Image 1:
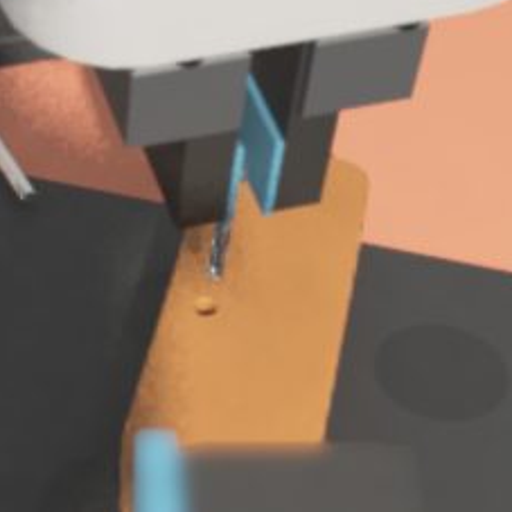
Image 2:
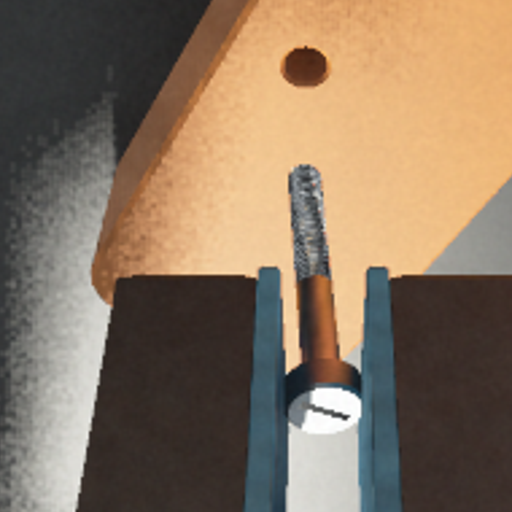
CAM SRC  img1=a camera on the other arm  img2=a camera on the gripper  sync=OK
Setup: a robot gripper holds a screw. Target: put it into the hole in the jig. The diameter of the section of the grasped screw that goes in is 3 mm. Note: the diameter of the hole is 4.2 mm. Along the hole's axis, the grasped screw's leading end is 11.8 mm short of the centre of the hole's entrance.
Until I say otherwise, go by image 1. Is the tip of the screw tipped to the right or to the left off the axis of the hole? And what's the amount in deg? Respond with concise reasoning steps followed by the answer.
Tip at x=215, y=273
10 mm back along its center line: x=221, y=231
If it were straight, that would be at x=218, y=232
The difference has a component of 3.6 px to the right
At about 5.62 px/mm, that's 3.6 / 5.62 = 0.6 mm
Its rear end leans asin(0.6 / 10) = 3° that way, so its tip points to the left
Answer: 3 degrees left
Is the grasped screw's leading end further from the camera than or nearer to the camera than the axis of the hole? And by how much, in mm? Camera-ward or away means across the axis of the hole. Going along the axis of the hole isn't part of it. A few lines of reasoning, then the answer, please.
Image 1: tip at x=215, y=273, hole at x=205, y=306
Image 2: tip at x=304, y=176, hole at x=305, y=67
Let g be the gap along the axis, d the offset away from image 1's camera, and s the offset to the right in image 1
s ≈ 1.4 mm
In image 1 it looks 6.1 mm out along the axis: 0.72 g + 0.69 d = 6.1
In image 2 it looks 9.7 mm out along the axis: 0.56 g - 0.78 d + 0.28 s = 9.7
Solving: g = 11.8 mm, d = -3.5 mm
Answer: 3.5 mm nearer
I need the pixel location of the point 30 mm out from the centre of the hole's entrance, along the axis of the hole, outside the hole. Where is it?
x=213, y=184
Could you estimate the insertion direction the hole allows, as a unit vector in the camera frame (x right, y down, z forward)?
[0.02, 0.74, 0.67]
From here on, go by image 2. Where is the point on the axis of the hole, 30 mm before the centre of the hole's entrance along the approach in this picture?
x=299, y=300
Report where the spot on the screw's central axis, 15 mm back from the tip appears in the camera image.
x=315, y=300
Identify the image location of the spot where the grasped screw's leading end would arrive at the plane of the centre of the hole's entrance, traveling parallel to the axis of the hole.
x=306, y=98
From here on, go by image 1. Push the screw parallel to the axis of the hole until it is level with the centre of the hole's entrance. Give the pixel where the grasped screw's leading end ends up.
x=211, y=319
